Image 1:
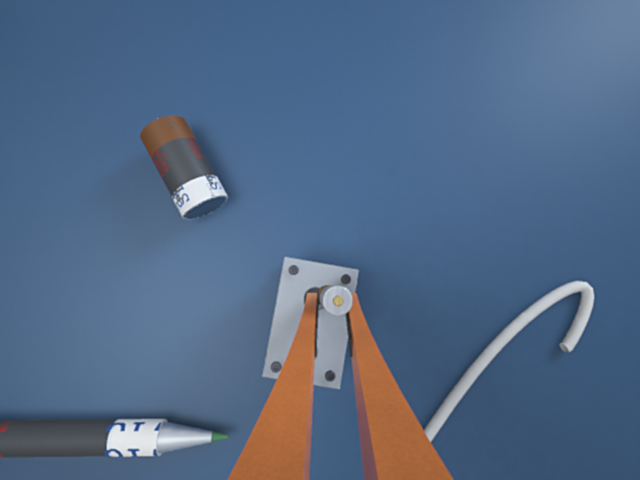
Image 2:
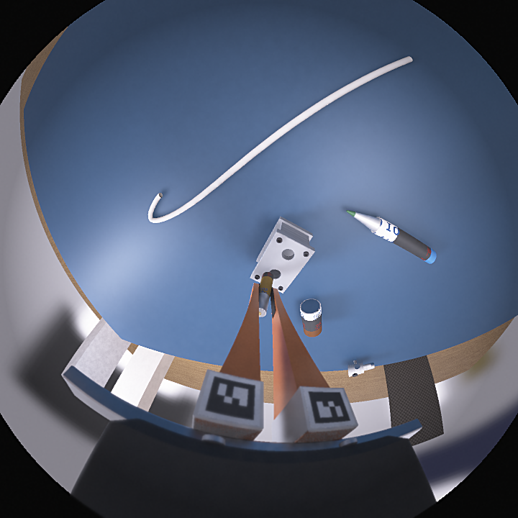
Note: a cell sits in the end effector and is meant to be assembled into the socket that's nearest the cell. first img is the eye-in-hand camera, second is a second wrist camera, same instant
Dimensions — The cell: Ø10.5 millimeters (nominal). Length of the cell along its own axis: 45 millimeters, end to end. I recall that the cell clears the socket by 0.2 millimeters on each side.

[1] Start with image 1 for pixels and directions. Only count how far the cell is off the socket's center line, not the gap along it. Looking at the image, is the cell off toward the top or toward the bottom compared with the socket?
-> It's off toward the top of the image.
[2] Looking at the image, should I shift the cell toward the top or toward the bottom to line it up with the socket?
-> Shift it toward the bottom of the image.
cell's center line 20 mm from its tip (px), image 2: [264, 291]
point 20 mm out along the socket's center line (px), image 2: [271, 288]
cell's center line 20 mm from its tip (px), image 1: [331, 297]
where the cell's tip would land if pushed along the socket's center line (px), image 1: [326, 295]
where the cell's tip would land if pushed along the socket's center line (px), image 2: [268, 273]
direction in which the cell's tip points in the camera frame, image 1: [-0.06, 0.11, 0.99]
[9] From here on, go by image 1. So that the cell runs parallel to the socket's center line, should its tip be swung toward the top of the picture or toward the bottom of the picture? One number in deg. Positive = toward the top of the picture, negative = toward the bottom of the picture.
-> 0
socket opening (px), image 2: [274, 274]
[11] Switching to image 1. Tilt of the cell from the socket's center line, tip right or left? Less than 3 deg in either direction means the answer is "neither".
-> neither
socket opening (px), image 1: [315, 299]
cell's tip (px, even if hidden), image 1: [327, 296]
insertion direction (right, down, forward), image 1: [-0.06, 0.11, 0.99]
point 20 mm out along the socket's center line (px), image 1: [317, 301]
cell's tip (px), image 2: [268, 276]
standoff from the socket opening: 3.6 mm
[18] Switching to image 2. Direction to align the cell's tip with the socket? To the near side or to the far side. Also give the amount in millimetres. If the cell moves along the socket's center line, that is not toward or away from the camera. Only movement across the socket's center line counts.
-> 0.8 mm to the near side
